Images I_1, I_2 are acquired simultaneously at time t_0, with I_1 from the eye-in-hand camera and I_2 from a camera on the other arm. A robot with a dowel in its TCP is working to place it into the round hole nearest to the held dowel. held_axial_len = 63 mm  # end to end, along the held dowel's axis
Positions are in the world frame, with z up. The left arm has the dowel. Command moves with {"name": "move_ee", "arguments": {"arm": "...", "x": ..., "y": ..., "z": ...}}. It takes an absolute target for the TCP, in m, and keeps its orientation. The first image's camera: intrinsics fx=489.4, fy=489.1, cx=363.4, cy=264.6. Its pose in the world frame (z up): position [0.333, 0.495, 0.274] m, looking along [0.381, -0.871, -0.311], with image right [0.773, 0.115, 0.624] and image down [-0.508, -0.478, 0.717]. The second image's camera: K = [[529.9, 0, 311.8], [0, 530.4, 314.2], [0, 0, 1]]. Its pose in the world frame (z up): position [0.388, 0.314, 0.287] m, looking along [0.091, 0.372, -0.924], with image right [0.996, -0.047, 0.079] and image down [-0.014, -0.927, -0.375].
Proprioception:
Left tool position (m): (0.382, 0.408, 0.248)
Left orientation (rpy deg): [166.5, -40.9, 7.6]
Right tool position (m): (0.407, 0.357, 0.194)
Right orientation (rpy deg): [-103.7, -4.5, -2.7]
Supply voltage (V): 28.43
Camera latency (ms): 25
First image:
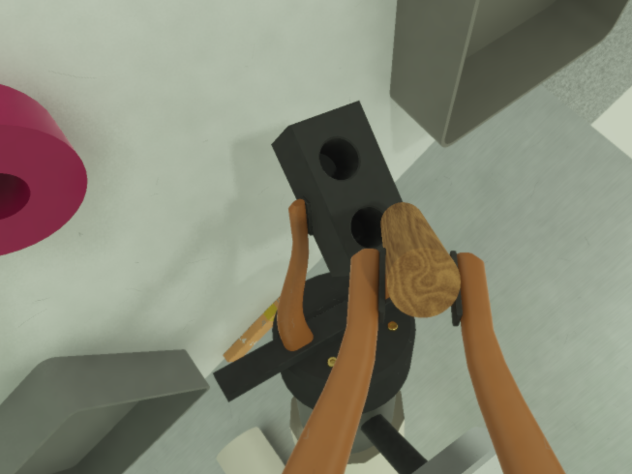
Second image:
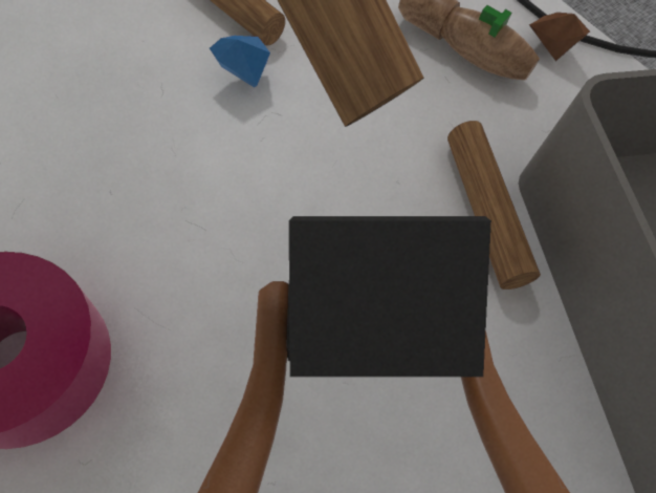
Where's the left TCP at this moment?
(0.382, 0.408, 0.248)

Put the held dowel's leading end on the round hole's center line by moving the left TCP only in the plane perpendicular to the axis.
{"name": "move_ee", "arguments": {"arm": "left", "x": 0.380, "y": 0.409, "z": 0.246}}
